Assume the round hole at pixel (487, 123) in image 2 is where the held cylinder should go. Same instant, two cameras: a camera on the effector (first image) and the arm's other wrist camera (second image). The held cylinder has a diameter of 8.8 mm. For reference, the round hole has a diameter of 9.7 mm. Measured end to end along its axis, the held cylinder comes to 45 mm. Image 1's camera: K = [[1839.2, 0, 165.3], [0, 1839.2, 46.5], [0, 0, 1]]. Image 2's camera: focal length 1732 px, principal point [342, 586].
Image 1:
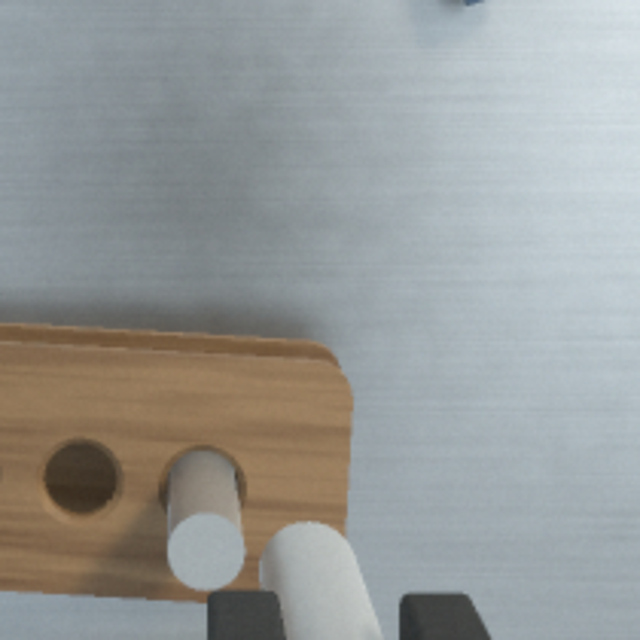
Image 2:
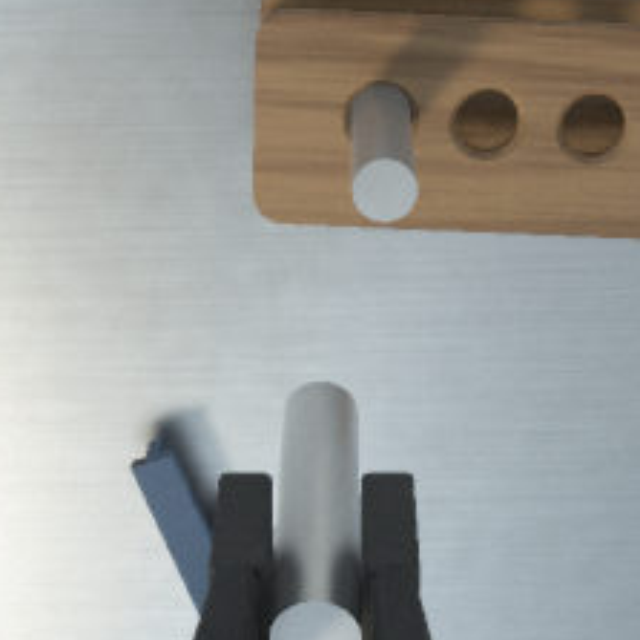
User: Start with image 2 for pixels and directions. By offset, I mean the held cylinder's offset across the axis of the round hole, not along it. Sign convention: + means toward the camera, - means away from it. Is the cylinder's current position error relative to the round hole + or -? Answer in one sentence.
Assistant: The error is -.
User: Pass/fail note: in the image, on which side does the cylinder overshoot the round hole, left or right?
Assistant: Left
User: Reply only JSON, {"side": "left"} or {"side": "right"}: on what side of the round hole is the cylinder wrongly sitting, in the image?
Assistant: {"side": "left"}
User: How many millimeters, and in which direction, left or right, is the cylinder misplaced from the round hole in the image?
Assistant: 25.1 mm, left
